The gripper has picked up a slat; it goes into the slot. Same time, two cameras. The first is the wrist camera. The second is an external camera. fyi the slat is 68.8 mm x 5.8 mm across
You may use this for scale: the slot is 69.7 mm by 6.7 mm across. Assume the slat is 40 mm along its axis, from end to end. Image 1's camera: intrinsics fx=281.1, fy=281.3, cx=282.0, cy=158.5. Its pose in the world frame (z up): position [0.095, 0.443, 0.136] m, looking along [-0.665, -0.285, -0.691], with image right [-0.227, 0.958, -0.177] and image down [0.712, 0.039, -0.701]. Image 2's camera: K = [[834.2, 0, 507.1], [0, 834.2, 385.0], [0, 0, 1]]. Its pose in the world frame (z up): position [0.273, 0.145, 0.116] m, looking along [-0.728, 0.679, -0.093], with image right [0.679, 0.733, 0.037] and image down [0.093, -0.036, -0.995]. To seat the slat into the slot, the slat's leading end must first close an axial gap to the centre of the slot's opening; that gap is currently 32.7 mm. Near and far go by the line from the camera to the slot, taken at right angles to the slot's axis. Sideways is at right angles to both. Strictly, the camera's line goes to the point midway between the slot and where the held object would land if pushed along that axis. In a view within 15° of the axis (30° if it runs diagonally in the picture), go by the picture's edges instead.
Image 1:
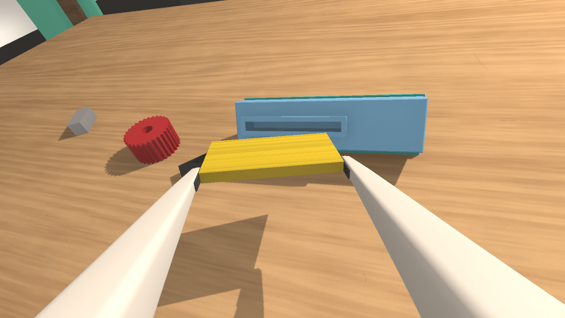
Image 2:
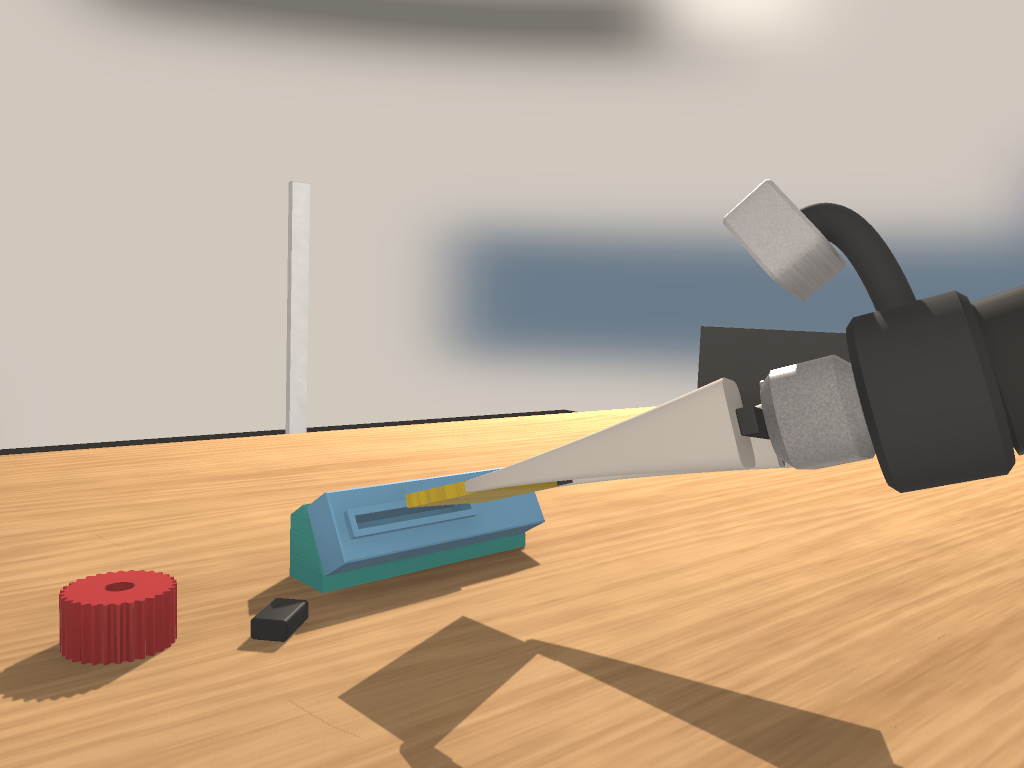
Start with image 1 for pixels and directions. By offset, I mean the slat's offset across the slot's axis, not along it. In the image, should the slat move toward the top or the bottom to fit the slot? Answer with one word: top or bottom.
top
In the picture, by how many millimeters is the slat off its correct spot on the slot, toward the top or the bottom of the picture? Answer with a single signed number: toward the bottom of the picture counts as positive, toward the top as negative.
+2 mm
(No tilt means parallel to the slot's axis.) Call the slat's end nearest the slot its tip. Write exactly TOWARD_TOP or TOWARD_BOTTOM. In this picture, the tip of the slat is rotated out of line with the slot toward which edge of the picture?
TOWARD_TOP
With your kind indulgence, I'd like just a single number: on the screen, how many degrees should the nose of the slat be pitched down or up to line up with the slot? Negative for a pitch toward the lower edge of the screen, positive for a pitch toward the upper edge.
-19.2°
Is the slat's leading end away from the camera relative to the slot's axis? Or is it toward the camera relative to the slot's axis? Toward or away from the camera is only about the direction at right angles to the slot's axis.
Away
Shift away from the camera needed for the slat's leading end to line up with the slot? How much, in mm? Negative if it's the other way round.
-6
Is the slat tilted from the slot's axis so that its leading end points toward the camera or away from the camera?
Away
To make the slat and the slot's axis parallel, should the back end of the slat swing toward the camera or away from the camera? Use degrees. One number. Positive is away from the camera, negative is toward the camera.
13.0
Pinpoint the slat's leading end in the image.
(269, 141)
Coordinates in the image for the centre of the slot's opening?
(290, 126)
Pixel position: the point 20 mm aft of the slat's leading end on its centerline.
(270, 154)
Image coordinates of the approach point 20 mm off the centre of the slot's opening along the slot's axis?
(282, 130)
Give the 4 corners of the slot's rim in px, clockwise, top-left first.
(245, 121), (341, 121), (340, 131), (245, 130)
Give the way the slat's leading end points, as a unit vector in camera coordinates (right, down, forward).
[-0.07, -0.42, 0.90]
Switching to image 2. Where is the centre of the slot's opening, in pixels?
(416, 511)
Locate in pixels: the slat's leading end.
(448, 498)
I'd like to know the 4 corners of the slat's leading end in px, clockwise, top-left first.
(405, 494), (484, 490), (486, 502), (407, 508)
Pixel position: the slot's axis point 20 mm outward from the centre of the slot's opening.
(438, 497)
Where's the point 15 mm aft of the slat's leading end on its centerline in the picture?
(475, 492)
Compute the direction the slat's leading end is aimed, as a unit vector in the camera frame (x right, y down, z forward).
[-0.86, 0.24, 0.44]
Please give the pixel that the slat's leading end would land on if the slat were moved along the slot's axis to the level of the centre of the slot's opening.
(412, 521)
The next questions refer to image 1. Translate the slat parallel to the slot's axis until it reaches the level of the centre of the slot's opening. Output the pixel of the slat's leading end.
(284, 132)
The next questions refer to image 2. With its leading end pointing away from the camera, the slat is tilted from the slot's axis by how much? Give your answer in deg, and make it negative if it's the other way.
-16.1
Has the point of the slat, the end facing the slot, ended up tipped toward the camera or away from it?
Toward the camera
